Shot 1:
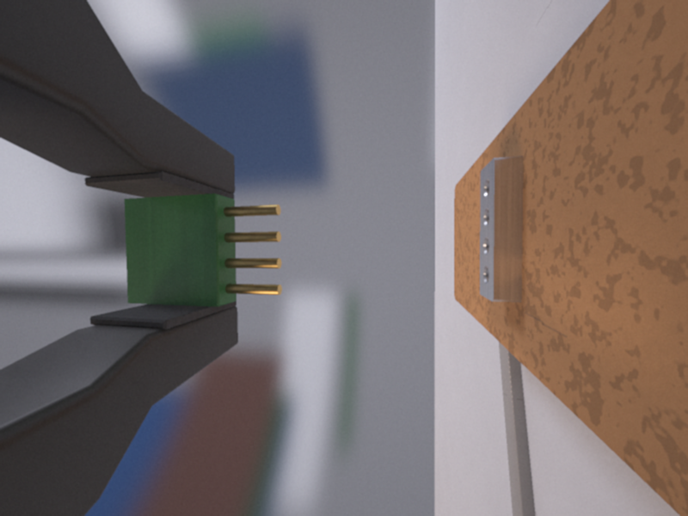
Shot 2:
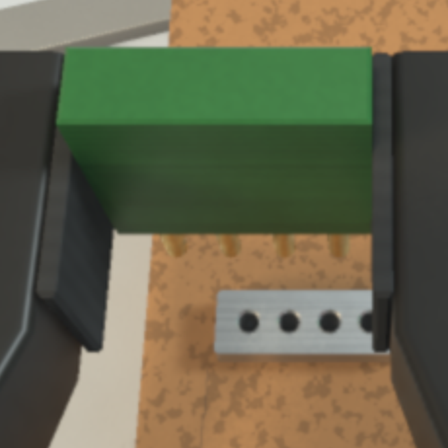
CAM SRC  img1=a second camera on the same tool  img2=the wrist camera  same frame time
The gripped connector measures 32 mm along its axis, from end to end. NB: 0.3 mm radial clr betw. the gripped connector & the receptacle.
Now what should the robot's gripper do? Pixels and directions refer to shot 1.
Shift the gripped connector 2.8 mm up in the image and 4.0 mm farther from the camera. Then slide it straight in.
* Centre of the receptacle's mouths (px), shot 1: (486, 231)
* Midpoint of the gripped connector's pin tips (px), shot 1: (279, 250)
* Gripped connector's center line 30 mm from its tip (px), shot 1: (148, 251)
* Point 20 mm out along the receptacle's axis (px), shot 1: (372, 233)
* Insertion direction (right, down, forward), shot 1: [0.98, 0.00, -0.21]
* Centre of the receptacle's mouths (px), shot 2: (309, 321)
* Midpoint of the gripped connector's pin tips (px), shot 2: (258, 247)
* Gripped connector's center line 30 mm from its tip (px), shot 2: (220, 99)
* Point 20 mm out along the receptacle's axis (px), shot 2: (300, 269)
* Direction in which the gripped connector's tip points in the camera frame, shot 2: [0.00, 0.40, 0.91]
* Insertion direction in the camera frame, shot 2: [0.00, 0.40, 0.91]
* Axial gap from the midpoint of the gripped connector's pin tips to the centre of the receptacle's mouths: 37.5 mm
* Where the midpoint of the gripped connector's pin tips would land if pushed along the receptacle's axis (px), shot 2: (285, 352)
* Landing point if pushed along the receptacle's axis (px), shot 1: (493, 248)
